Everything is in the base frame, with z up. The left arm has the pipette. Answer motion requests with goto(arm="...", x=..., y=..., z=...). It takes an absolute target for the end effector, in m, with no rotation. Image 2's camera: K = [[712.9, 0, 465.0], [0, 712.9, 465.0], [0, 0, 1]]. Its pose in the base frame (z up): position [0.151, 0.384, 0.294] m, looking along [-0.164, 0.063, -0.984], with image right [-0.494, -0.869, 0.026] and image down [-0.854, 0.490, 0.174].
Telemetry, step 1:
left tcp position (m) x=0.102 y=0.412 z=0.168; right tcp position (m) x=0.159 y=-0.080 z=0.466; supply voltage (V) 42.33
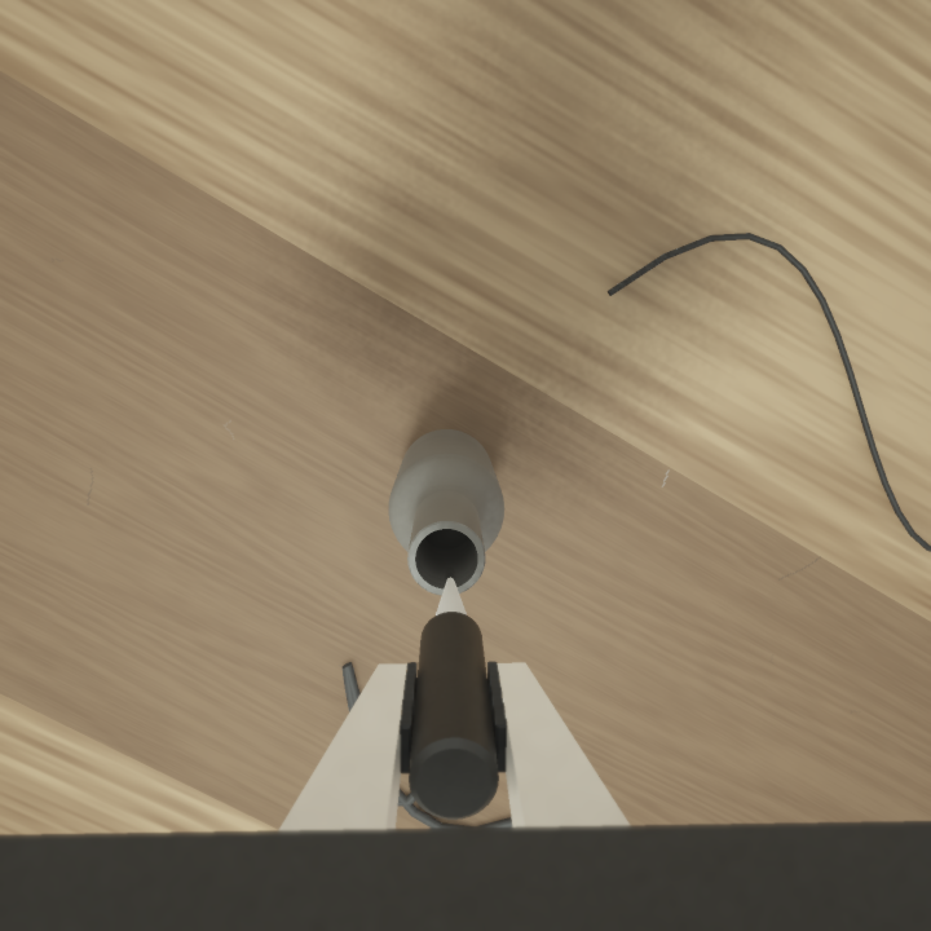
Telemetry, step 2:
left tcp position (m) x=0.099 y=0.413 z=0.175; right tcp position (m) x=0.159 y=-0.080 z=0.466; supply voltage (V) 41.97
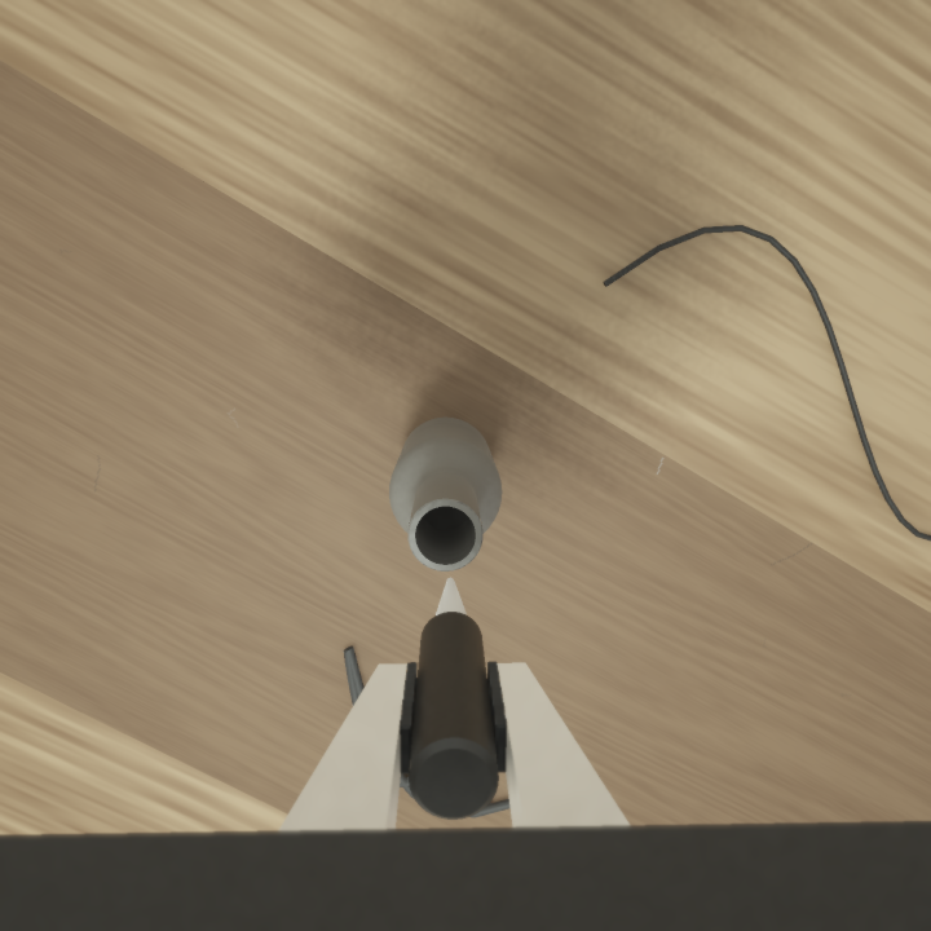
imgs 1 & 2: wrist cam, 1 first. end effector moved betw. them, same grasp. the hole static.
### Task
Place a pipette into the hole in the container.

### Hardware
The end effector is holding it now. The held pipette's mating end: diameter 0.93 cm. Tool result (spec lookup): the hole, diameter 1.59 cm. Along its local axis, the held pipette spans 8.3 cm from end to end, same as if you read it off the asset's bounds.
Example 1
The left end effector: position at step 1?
x=0.102 y=0.412 z=0.168
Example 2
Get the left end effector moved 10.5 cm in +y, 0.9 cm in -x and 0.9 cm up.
goto(arm="left", x=0.090, y=0.518, z=0.184)
